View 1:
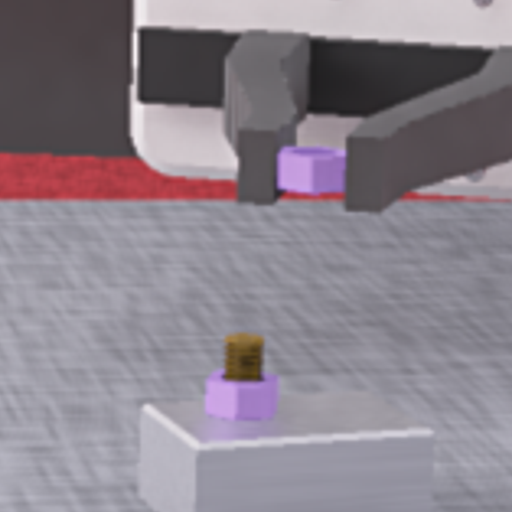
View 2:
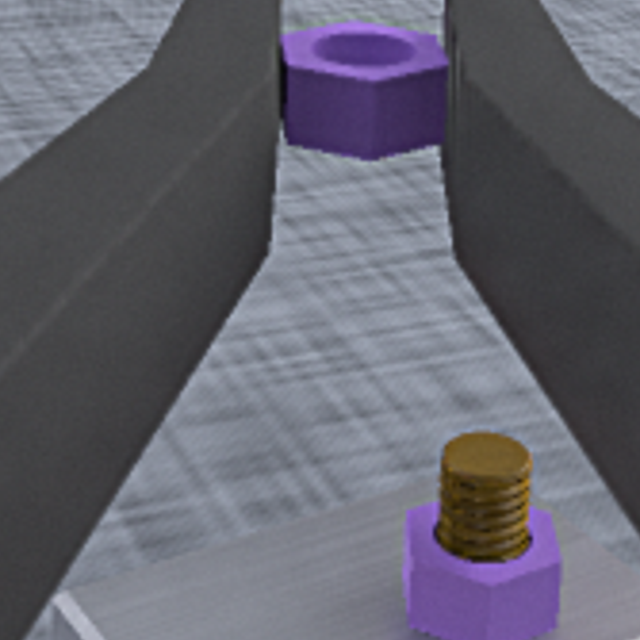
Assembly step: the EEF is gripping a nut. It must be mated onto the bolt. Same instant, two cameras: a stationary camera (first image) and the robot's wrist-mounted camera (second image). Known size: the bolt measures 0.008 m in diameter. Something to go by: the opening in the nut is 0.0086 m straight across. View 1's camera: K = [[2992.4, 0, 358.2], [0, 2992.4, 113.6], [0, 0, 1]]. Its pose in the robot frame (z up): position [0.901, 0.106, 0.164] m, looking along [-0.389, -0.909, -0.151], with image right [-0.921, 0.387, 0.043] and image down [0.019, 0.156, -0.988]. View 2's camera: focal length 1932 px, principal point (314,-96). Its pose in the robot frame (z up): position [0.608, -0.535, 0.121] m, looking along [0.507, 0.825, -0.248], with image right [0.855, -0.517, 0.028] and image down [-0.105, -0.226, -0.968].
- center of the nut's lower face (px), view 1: (313,187)
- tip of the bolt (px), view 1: (244,337)
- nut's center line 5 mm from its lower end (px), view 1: (314,161)
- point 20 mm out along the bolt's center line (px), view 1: (248,235)
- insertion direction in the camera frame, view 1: [-0.04, 0.99, 0.15]
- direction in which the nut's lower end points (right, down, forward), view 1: [-0.04, 0.99, 0.15]
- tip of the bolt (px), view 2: (486,453)
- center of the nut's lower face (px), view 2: (360,128)
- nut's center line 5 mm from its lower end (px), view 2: (362,70)
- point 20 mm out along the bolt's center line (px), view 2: (498,237)
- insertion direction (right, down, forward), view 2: [-0.03, 0.97, 0.25]
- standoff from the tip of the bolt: 29.8 mm
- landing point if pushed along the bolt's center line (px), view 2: (348,458)
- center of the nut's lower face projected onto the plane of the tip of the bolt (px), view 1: (306,340)

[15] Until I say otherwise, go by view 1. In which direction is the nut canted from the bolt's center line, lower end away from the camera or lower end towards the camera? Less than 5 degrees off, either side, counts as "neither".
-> neither

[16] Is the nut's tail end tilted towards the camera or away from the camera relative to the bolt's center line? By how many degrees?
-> 0 degrees

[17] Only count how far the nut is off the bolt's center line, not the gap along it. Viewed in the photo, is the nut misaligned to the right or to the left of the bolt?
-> Right

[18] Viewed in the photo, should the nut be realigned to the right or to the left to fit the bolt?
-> Left

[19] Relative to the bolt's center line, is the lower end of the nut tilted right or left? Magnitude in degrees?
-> 0 degrees

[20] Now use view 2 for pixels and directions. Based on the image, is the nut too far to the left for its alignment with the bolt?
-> Yes

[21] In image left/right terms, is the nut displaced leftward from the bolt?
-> Yes
